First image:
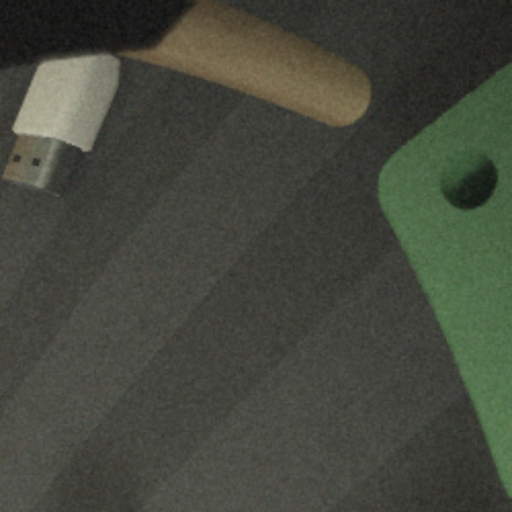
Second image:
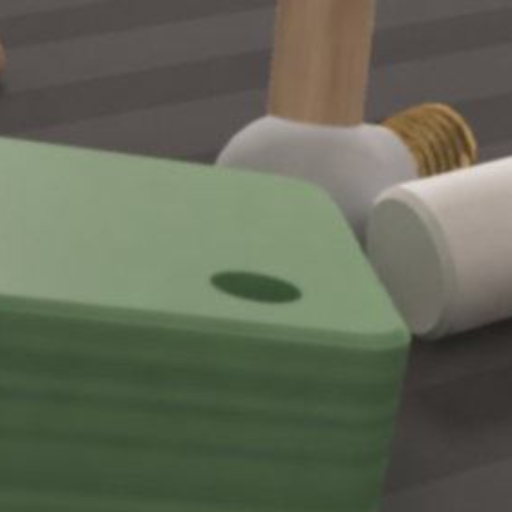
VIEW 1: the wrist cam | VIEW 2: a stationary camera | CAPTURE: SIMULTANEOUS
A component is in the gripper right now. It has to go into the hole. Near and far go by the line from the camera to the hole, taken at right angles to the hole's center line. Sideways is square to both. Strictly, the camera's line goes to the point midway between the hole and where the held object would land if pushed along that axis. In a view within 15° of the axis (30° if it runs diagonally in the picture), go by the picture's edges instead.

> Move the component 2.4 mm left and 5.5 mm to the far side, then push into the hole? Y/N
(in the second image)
No. Swing the component's tail end 4 deg right and 7 deg to the near side, pivoting on its tip. Then make that move, and push it straight in.
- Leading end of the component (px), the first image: (339, 93)
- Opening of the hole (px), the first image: (467, 178)
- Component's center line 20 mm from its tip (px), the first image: (192, 33)
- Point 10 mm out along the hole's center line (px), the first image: (414, 146)
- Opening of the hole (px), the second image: (256, 287)
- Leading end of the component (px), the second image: (314, 119)
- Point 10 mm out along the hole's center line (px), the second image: (275, 174)
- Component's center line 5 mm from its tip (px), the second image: (320, 57)
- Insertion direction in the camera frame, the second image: [-0.23, 0.92, 0.32]
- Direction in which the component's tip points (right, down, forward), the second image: [-0.15, 0.96, 0.22]
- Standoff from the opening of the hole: 16.6 mm
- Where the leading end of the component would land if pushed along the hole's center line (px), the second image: (281, 312)
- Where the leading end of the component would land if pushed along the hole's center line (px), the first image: (437, 148)
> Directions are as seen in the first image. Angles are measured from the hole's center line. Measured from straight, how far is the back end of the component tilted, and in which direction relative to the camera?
8°, toward the camera
